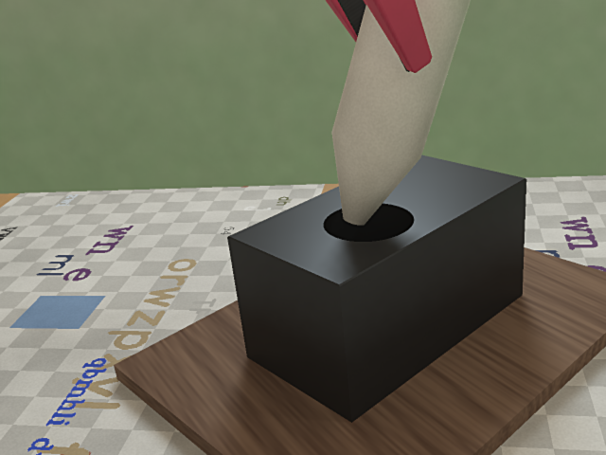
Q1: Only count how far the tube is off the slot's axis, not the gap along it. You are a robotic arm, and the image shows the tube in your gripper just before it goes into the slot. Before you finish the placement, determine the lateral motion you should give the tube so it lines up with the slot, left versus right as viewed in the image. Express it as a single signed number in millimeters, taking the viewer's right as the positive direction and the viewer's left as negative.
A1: +4.6 mm

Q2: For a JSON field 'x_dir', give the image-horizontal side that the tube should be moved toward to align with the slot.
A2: right

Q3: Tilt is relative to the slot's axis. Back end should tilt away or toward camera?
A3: toward

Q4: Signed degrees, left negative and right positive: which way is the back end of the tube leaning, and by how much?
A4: +20°

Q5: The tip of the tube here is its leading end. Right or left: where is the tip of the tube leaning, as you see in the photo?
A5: left

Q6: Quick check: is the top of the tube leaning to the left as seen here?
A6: No.

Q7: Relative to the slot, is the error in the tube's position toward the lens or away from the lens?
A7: Toward the lens

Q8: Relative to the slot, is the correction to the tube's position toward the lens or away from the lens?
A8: Away from the lens

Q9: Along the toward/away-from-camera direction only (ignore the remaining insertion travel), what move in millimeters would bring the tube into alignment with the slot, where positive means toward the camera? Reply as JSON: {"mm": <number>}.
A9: {"mm": -2.0}
